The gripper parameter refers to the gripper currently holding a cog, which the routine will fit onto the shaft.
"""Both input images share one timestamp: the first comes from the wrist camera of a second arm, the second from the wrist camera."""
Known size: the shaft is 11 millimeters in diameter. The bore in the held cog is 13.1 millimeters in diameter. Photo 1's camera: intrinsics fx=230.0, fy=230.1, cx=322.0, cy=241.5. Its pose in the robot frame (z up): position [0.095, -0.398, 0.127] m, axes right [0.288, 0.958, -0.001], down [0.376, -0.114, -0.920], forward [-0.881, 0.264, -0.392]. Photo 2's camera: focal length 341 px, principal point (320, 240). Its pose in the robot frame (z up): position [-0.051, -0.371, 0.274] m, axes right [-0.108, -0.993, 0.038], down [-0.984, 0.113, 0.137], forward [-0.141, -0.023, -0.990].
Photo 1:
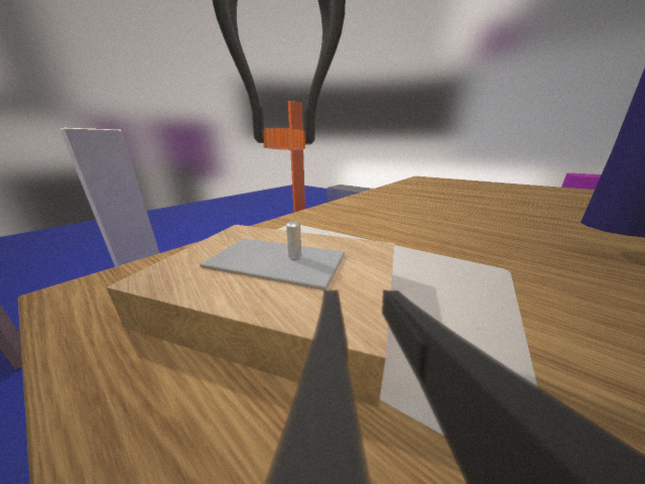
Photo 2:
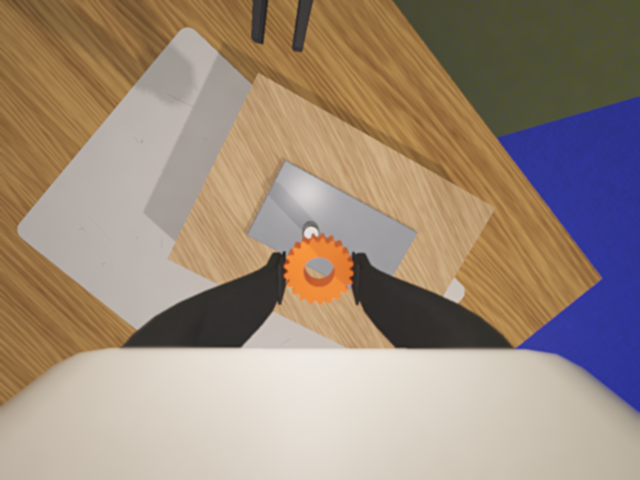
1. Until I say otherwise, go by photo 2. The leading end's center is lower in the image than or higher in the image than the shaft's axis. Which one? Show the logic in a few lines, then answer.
Leading end at (319, 264), shaft at (311, 233)
Gap along the axis ≈ 53.7 mm
Pushed straight on, it lands at (315, 246)
Its miss has a component of 12.3 px down in the image
Scale that way ≈ 1.64 px/mm
Offset = 12.3 / 1.64 = 7.5 mm
Final answer: Lower

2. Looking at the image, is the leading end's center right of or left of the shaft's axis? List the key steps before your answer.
Leading end at (319, 264), shaft at (311, 233)
Gap along the axis ≈ 53.7 mm
Pushed straight on, it lands at (315, 246)
Its miss has a component of 4.7 px right
Scale that way ≈ 1.66 px/mm
Offset = 4.7 / 1.66 = 2.8 mm
Final answer: Right

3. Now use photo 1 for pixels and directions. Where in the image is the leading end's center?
(284, 148)

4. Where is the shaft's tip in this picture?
(293, 222)

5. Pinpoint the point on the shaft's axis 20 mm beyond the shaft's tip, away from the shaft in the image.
(291, 197)

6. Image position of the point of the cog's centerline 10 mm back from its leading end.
(284, 133)

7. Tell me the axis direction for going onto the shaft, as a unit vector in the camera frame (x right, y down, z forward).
[0.00, 0.92, 0.39]

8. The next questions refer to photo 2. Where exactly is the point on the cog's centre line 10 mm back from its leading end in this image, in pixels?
(319, 271)

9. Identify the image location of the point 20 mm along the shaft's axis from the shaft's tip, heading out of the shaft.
(311, 238)

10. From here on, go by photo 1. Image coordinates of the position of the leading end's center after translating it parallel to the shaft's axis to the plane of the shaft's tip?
(289, 219)

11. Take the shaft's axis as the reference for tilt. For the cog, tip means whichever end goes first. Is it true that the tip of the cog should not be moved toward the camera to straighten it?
Yes

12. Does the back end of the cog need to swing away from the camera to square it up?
No
